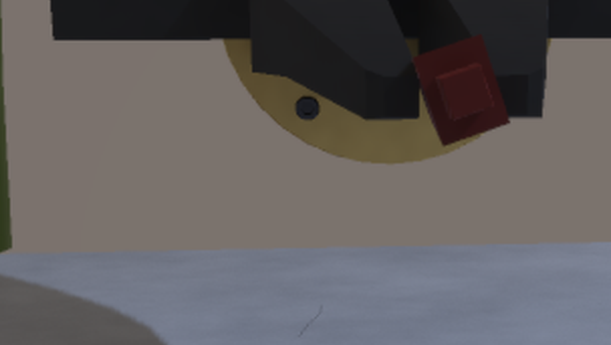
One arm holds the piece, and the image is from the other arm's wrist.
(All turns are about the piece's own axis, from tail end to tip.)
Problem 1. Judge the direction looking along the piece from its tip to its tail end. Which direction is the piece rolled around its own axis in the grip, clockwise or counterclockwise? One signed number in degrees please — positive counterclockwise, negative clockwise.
18
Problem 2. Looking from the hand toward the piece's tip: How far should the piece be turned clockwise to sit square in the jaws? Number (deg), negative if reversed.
-18
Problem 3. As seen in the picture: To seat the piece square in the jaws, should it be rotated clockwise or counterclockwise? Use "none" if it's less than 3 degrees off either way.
clockwise
